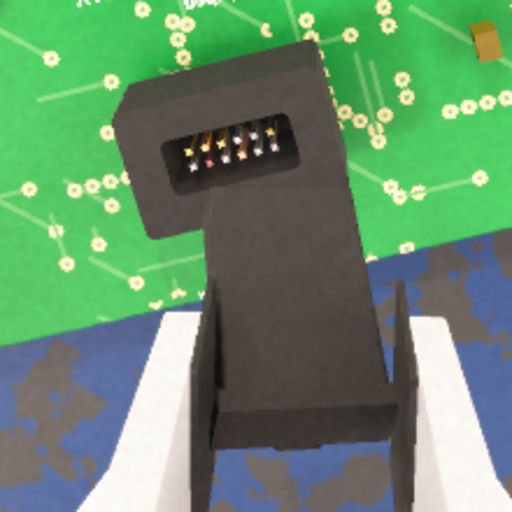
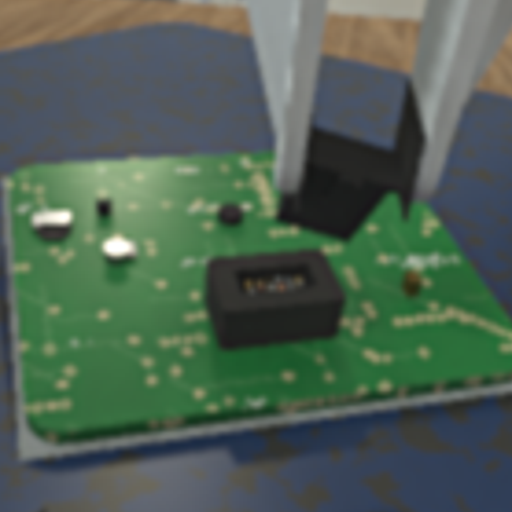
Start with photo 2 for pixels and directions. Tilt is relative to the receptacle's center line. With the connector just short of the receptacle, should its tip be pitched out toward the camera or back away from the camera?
Out toward the camera
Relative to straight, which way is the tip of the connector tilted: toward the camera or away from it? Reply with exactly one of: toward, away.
away
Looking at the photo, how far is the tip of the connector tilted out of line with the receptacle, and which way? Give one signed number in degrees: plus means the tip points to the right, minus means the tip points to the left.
-11.3°
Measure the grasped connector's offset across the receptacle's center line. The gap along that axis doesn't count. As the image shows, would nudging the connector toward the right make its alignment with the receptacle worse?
Yes
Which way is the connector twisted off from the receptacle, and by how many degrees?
Clockwise, 22.0°
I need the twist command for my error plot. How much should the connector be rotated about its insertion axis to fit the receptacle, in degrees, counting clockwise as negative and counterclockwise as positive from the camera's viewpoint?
22.0°
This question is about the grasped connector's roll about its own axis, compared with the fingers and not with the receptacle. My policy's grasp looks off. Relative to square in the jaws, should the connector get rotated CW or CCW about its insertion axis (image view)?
CCW
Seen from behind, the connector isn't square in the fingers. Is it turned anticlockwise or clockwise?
clockwise
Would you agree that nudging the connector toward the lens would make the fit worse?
No
